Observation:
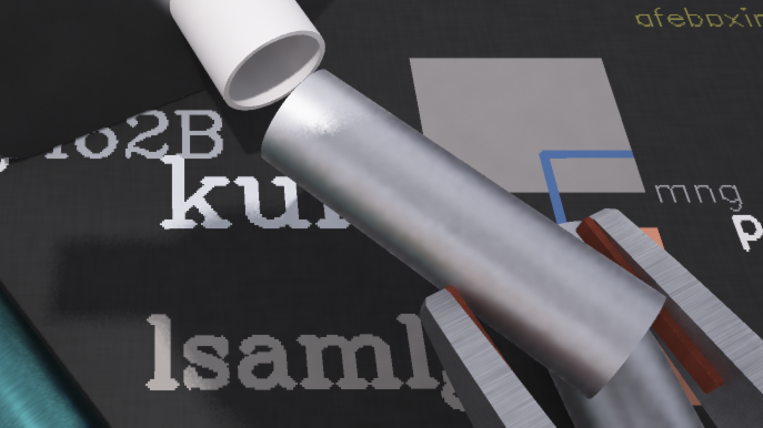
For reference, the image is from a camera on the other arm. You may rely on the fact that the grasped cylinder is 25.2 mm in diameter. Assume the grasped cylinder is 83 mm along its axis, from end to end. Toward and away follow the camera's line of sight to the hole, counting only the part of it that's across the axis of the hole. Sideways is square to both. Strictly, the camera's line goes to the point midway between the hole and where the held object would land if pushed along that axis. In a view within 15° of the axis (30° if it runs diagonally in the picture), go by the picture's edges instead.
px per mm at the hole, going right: 4.1
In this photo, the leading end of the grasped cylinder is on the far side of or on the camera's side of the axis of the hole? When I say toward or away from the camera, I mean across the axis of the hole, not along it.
camera's side
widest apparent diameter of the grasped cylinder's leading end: 109 px
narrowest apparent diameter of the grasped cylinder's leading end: 32 px
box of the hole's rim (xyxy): [229, 34, 320, 106]
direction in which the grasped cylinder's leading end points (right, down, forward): [-0.74, -0.55, 0.39]
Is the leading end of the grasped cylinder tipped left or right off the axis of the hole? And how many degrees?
left, 20 degrees
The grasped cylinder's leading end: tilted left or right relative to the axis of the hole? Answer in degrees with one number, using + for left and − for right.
20
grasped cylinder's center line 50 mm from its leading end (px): (482, 246)
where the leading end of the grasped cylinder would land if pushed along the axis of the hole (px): (263, 66)
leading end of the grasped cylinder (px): (295, 115)
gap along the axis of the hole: 16 mm
